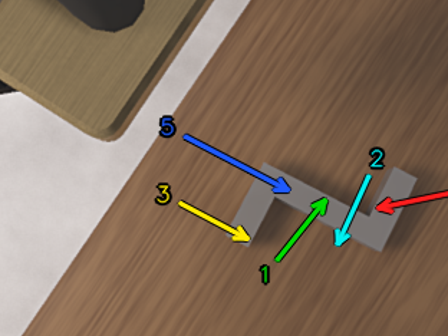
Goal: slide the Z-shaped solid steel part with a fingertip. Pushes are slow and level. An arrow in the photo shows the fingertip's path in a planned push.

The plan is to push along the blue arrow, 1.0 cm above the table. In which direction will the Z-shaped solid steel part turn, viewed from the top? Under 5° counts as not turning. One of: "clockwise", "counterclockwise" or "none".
none

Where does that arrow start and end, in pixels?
From (185, 136) to (287, 189)
